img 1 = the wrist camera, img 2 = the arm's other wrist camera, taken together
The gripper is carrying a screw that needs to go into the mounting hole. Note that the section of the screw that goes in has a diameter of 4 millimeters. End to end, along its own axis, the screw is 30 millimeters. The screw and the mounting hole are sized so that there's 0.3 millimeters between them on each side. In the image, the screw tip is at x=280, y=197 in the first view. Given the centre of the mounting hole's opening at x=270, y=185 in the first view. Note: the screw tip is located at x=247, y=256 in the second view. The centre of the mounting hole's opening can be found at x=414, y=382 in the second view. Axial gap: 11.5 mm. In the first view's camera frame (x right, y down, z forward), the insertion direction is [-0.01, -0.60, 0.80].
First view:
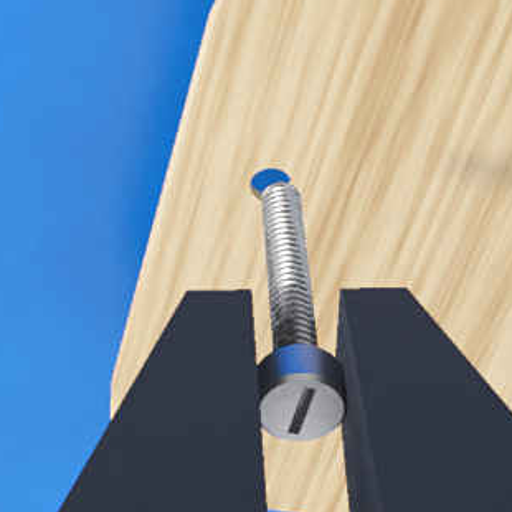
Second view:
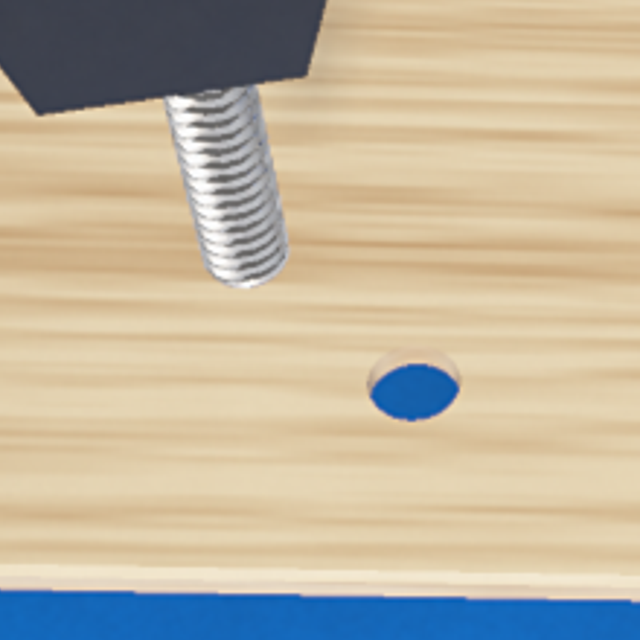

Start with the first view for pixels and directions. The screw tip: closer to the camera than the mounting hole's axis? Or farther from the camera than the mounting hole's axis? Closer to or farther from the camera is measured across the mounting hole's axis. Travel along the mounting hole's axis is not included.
Closer
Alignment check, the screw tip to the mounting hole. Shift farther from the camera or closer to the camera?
Farther
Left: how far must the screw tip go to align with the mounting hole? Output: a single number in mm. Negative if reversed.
1
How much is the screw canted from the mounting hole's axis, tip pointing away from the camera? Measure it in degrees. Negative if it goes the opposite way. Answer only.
2
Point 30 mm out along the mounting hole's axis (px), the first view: x=286, y=381
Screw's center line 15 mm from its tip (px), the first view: x=290, y=293
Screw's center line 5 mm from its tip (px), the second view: x=231, y=186
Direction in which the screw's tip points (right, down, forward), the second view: [-0.02, 0.63, 0.77]
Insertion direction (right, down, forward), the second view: [-0.06, 0.64, 0.77]
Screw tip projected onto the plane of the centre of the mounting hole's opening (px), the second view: x=271, y=401
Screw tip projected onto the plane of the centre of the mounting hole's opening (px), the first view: x=275, y=132
